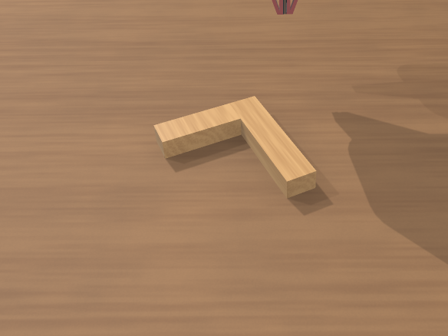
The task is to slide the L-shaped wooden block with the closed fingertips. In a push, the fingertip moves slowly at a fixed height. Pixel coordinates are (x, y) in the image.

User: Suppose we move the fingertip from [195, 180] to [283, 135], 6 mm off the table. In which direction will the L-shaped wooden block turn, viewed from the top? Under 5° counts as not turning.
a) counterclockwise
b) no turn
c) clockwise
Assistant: a
